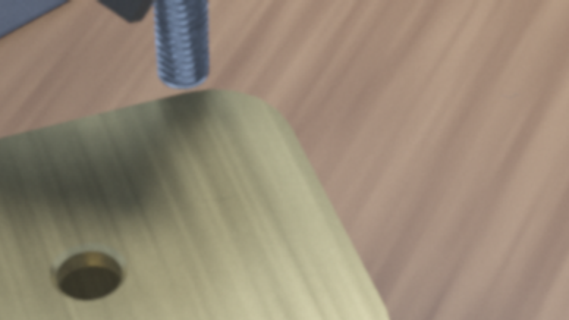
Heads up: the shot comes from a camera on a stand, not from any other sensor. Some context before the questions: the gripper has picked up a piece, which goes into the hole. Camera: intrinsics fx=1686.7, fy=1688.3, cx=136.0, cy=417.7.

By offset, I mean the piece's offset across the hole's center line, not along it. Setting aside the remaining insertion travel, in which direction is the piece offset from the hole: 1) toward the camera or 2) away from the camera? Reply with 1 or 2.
2
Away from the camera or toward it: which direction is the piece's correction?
Toward the camera.
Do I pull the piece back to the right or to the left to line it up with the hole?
left
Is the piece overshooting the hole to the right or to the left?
right
